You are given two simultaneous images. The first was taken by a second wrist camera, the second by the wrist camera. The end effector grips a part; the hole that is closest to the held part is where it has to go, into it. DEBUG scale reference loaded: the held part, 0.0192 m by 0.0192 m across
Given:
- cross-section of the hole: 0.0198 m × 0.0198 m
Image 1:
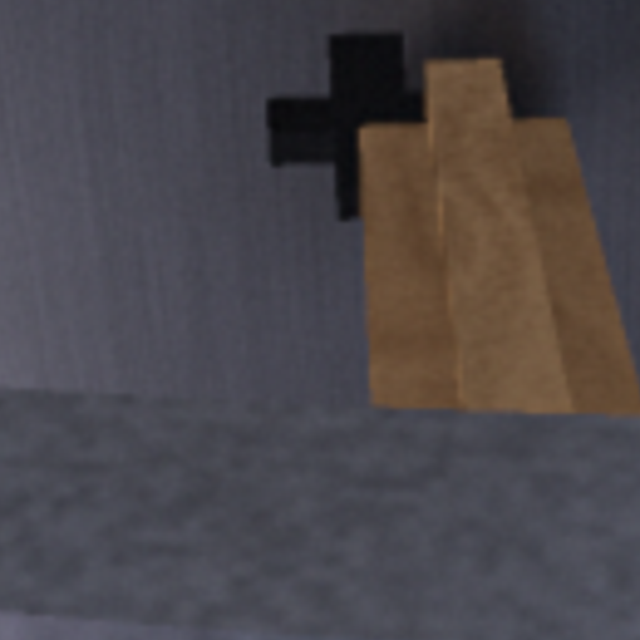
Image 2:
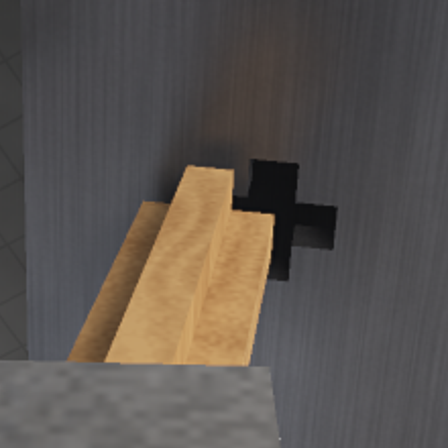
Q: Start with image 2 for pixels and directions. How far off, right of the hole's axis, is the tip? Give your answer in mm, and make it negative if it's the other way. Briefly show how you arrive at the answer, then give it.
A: Tip at [207, 226], hole at [269, 221]
Gap along the axis ≈ 4.8 mm
Pushed straight in, it lands at [212, 212]
Its miss has a component of 57.4 px left
Scale that way ≈ 6.66 px/mm
Offset = 57.4 / 6.66 = 8.6 mm
So: -8.6
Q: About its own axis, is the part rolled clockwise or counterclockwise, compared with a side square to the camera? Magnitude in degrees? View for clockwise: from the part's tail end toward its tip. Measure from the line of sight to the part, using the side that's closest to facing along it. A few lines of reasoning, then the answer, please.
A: Across its tip, its midline runs from [149, 219] to [267, 232]
Square to the camera, that would run from [151, 207] to [264, 245]
So it's rolled about 14° counterclockwise
So: counterclockwise, 14°
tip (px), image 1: [463, 150]
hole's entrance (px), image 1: [370, 128]
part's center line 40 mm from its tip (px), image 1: [501, 398]
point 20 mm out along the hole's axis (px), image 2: [255, 286]
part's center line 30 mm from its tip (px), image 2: [173, 329]
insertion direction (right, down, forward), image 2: [0.16, -0.41, 0.90]
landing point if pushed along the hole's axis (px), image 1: [460, 128]
